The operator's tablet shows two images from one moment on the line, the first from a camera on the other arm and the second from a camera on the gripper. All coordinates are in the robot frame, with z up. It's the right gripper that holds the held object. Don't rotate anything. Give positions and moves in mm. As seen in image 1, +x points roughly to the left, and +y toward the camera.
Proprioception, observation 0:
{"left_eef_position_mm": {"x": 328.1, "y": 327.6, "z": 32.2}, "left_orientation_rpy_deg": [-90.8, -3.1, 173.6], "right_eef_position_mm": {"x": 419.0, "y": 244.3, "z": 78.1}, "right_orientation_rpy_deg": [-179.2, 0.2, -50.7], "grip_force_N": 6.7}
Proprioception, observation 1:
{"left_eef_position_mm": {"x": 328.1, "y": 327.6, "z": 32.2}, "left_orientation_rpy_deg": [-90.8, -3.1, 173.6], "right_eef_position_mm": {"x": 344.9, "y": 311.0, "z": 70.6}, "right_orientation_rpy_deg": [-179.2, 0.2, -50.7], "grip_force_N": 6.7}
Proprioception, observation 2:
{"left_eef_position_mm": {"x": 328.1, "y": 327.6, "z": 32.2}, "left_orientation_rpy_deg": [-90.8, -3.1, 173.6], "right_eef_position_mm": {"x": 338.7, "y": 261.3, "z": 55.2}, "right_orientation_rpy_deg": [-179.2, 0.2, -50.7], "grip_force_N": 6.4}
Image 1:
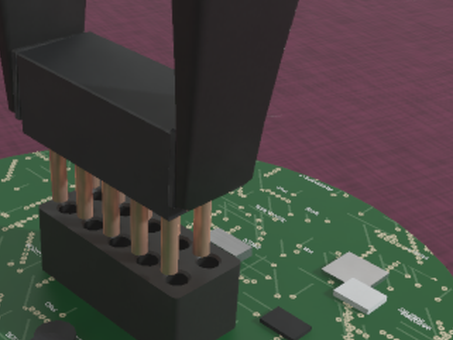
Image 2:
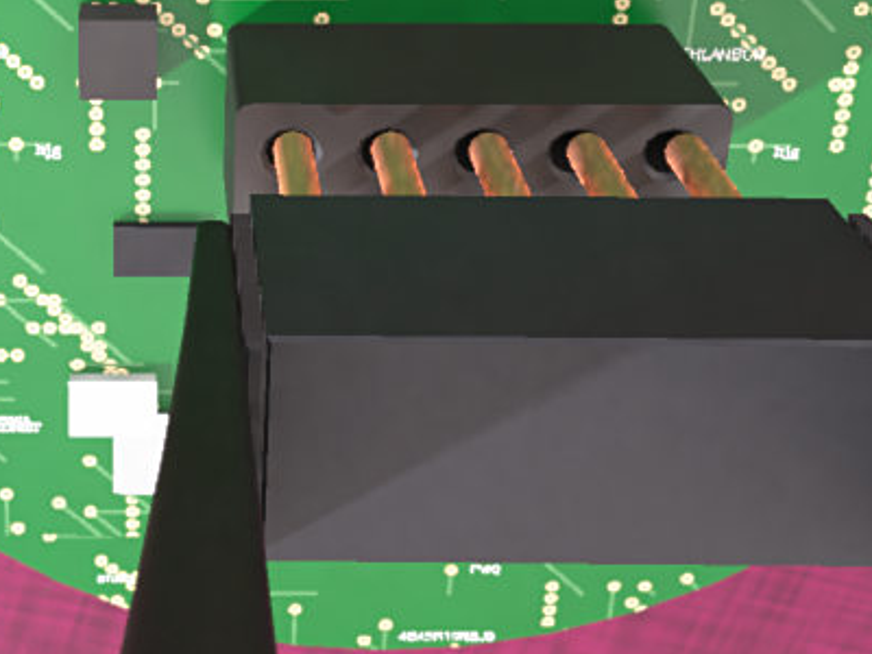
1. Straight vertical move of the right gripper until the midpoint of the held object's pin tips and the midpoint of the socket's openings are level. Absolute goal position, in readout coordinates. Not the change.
{"x": 338.7, "y": 261.3, "z": 52.1}
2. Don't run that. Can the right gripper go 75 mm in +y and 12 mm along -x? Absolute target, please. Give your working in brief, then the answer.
Now at {"x": 338.7, "y": 261.3, "z": 55.2}
Move by {"x": -12.0, "y": 75.0, "z": 0.0}
x: 338.7 - 12.0 = 326.7
y: 261.3 + 75.0 = 336.3
z: 55.2 + 0.0 = 55.2
Final answer: {"x": 326.7, "y": 336.3, "z": 55.2}
